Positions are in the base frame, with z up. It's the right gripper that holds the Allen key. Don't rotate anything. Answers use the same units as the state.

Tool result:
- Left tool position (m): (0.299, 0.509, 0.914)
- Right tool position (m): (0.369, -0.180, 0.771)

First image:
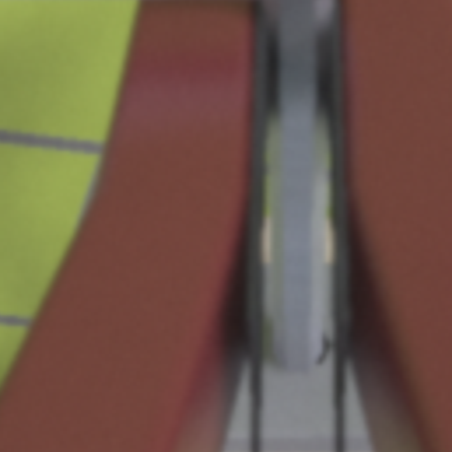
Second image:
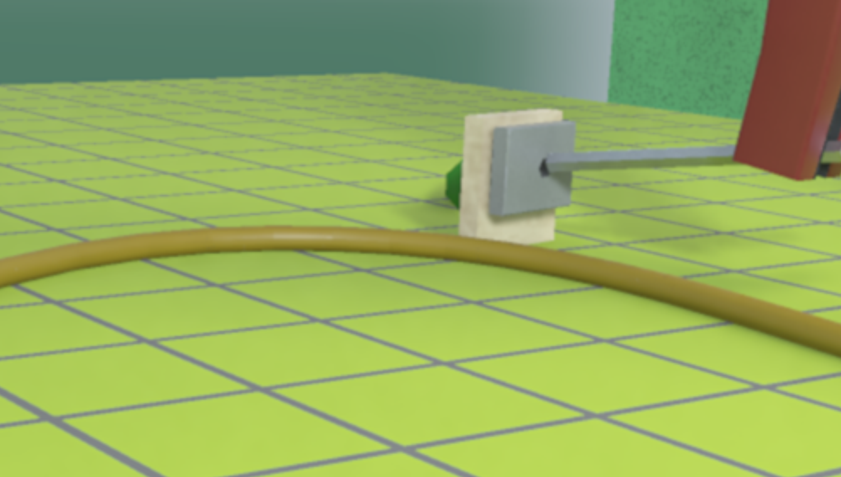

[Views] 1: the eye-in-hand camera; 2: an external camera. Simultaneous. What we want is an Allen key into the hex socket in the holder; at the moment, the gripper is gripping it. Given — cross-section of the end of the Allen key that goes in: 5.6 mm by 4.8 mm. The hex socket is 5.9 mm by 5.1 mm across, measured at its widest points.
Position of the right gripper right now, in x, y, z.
(0.369, -0.180, 0.771)
